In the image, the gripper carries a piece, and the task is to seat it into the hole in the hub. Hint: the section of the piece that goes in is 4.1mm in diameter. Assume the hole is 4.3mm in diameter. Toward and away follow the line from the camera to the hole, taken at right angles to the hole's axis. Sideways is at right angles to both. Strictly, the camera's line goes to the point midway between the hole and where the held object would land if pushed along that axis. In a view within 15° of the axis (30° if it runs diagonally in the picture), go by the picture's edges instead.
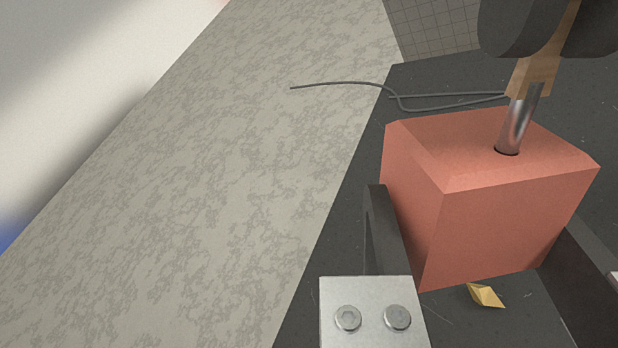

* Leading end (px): [506, 148]
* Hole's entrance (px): [506, 149]
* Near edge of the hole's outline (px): [504, 154]
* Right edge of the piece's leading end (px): [518, 151]
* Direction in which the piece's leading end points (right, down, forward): [0.04, 0.81, 0.59]
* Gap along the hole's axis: 0.02 cm
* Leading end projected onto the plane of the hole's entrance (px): [506, 149]
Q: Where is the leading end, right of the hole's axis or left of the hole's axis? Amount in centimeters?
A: 0.00 cm
